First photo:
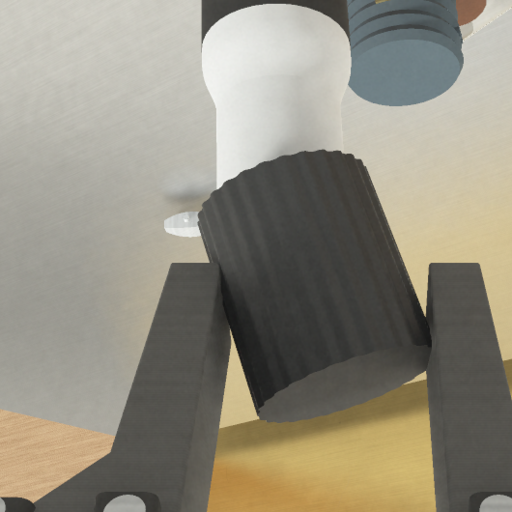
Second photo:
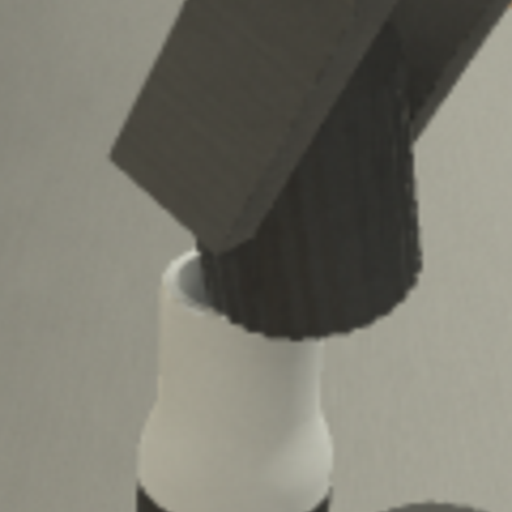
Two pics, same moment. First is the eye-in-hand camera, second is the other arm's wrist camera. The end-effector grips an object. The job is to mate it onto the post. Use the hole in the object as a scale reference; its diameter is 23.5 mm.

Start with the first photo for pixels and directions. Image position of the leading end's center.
[283, 199]

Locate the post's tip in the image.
[282, 199]

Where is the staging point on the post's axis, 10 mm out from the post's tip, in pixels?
[284, 254]

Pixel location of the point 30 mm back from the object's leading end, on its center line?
[346, 377]

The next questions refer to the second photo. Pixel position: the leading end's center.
[312, 267]

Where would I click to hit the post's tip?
[244, 279]

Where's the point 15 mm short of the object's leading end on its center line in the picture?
[298, 171]

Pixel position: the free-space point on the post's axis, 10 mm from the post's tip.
[247, 210]

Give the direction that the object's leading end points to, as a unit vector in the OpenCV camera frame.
[0.13, 0.76, 0.63]

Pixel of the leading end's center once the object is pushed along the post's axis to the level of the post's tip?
[309, 305]

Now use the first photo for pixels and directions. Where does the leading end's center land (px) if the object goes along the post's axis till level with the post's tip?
[282, 168]

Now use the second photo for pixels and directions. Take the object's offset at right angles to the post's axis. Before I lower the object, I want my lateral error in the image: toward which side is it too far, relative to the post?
The right.

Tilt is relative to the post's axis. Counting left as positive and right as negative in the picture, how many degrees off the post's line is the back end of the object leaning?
9.5°

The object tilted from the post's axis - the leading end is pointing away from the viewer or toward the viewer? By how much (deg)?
Away, 12.2°

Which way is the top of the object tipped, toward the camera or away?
toward

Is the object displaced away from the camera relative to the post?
No

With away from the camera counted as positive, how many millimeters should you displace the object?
6 mm

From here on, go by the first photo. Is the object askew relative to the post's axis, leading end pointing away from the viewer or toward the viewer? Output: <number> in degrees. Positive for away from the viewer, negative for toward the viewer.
-1.2

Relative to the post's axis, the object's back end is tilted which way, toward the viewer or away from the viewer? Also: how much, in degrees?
Away, 1.2°
